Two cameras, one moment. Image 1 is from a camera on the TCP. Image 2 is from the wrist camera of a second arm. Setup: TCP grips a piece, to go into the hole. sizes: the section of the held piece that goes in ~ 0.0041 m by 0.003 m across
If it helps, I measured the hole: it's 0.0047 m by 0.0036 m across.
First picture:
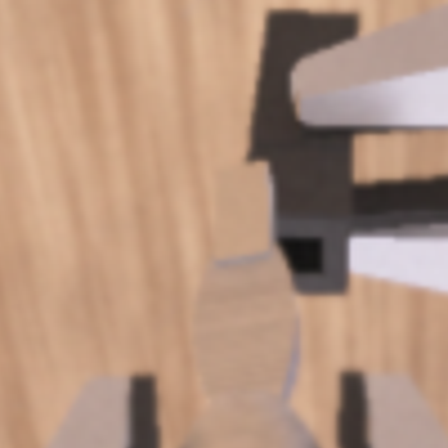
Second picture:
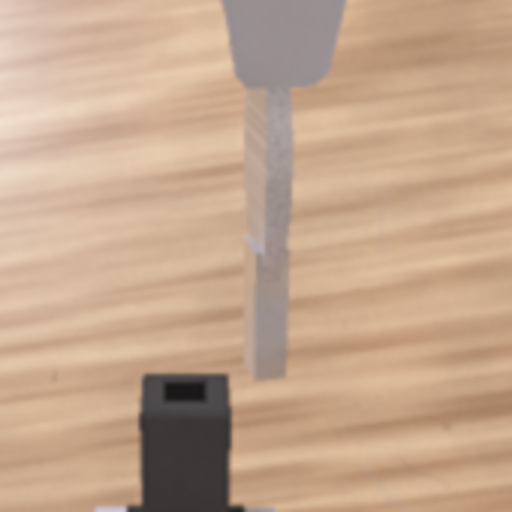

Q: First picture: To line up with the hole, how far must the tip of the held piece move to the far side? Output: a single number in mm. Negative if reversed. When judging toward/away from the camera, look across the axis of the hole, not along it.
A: 7.0
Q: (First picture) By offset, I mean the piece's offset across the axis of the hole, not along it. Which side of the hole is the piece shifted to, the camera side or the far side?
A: The camera side, 7.0 mm.
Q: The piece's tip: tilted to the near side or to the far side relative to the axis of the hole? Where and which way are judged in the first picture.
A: Near side
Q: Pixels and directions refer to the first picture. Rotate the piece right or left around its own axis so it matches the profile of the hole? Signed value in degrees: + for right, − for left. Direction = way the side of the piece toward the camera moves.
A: 11
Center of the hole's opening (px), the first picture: [293, 257]
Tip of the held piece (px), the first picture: [245, 180]
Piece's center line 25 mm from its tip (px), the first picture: [247, 389]
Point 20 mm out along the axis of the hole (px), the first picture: [279, 413]
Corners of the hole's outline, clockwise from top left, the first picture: [265, 237], [322, 239], [321, 276], [265, 274]
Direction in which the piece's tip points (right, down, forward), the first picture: [0.00, -0.71, 0.71]
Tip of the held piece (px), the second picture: [264, 370]
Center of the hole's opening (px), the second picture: [185, 390]
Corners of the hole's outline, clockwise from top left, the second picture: [166, 380], [204, 380], [205, 401], [165, 401]
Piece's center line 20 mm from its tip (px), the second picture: [267, 145]
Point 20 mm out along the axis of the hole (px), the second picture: [185, 155]
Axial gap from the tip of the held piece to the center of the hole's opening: 0.4 mm
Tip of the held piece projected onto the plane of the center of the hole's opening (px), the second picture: [264, 374]
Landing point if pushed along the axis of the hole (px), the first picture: [245, 177]
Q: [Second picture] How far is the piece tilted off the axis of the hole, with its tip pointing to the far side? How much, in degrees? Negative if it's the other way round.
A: 5
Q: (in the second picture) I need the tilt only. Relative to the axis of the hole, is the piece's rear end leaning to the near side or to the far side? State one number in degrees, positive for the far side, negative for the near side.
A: -5
